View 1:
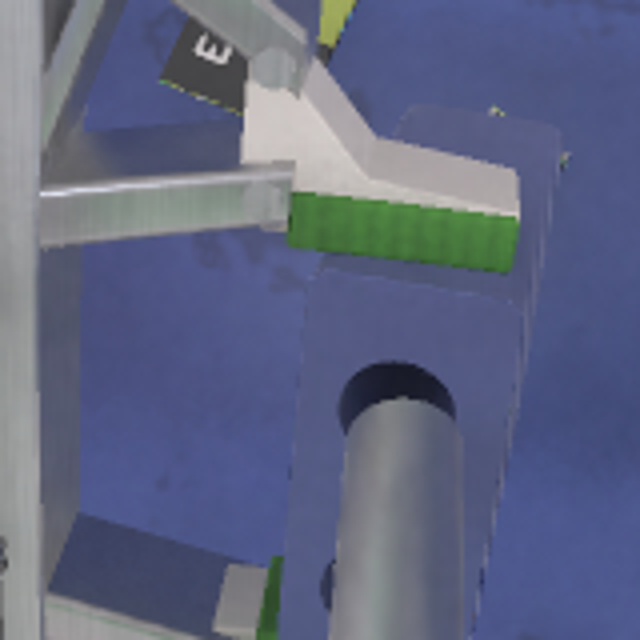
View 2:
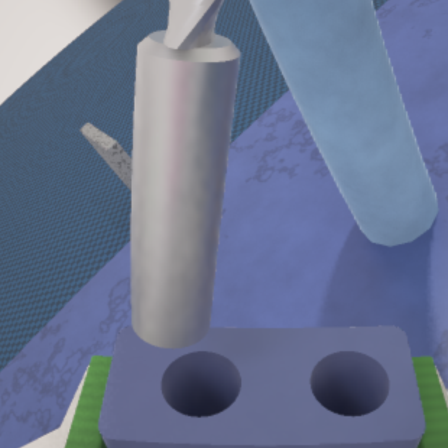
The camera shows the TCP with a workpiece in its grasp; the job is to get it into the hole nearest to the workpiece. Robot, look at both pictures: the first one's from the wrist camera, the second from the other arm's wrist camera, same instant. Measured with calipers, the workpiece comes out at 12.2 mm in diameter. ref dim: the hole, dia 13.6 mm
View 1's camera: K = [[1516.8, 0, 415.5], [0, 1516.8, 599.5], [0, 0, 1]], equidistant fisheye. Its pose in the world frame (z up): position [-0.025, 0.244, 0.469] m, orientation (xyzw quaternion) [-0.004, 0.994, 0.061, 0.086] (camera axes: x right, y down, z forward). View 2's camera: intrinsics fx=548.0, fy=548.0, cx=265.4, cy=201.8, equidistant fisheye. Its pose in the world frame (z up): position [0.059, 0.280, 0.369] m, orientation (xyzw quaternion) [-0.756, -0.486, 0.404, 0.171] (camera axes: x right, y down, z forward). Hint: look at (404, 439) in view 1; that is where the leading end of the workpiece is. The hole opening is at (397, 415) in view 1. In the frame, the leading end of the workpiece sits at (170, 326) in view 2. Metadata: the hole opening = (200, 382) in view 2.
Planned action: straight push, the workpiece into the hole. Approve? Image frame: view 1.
No. Tilt the workpiece's tail end 9.7° left and 5.9° to the near side, pivoting on its leading end. Move the workpiece 1.6 mm left and 4.3 mm to the far side. Then guide it straight in.
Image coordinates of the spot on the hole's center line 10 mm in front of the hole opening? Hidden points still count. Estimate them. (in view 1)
(382, 457)
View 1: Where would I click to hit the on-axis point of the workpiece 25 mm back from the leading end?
(397, 602)
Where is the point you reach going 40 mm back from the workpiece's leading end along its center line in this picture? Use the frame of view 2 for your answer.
(187, 71)
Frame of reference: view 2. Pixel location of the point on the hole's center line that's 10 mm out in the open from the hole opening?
(195, 347)
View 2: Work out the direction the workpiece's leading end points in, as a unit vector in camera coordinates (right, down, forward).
[-0.13, 0.87, 0.48]
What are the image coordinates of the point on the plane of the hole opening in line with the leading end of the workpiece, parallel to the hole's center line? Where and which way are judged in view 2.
(179, 371)
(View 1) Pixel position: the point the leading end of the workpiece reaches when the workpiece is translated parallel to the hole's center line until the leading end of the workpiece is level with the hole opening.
(421, 388)
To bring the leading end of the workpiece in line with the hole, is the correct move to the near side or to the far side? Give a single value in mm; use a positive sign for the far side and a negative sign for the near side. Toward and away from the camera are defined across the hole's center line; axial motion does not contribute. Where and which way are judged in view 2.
-3.1
